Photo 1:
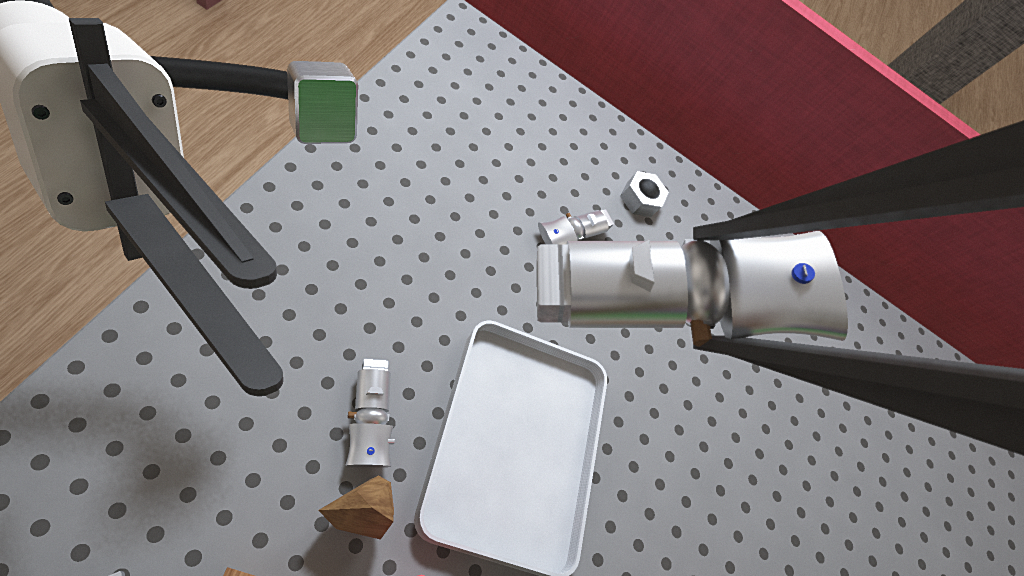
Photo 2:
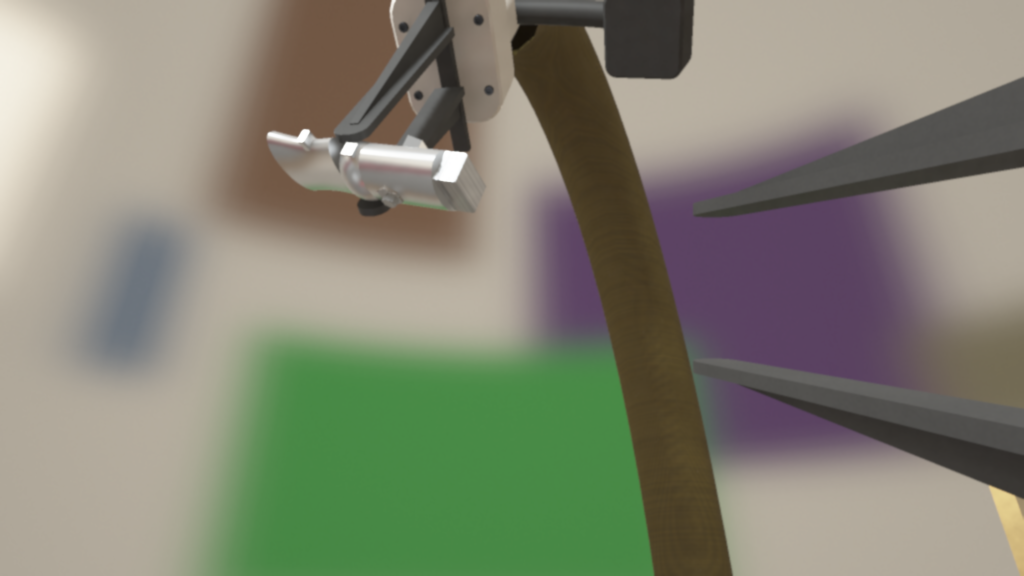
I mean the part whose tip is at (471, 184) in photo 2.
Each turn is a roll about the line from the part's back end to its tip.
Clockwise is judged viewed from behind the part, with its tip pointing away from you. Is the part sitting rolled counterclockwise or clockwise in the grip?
Clockwise

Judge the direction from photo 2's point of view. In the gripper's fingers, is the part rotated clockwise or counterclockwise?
Counterclockwise

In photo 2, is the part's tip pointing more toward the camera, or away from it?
Toward

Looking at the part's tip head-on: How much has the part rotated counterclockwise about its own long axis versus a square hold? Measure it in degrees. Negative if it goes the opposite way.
26.9

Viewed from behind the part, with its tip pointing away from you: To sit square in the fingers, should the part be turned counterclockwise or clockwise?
Counterclockwise
